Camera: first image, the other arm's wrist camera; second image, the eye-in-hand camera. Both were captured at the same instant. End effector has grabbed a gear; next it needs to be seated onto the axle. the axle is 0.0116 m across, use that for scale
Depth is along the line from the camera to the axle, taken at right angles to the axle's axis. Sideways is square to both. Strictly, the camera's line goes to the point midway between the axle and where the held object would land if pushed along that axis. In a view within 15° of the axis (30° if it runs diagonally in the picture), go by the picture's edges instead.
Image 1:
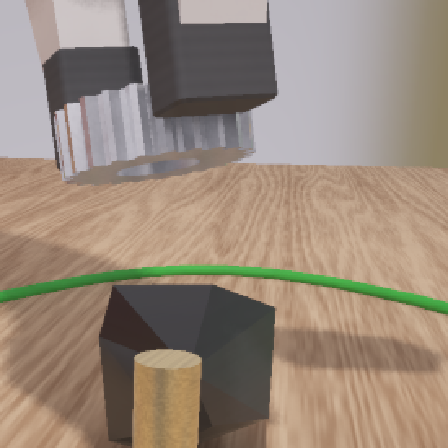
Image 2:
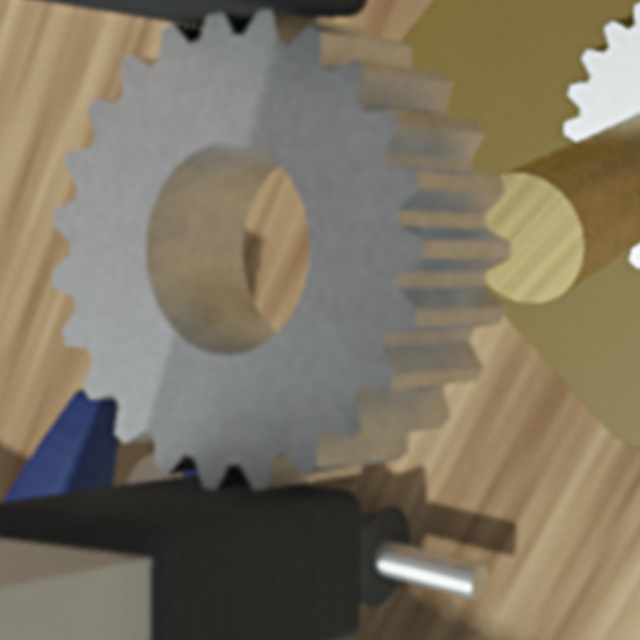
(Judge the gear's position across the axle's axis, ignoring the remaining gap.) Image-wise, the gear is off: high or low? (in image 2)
High

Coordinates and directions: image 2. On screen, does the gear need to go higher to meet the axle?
No

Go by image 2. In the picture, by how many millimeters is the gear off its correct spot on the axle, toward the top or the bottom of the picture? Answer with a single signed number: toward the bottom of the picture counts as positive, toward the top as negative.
-6.3 mm

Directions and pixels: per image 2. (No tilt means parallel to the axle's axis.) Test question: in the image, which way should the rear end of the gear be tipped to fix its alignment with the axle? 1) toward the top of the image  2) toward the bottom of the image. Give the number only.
2

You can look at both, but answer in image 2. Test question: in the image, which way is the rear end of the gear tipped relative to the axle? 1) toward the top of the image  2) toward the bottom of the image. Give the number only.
1

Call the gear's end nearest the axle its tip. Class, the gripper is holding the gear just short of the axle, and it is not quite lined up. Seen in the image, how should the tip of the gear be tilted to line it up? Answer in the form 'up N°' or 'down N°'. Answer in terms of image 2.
up 14.8°

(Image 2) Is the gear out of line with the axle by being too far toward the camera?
Yes

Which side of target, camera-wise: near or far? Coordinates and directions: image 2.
Near.
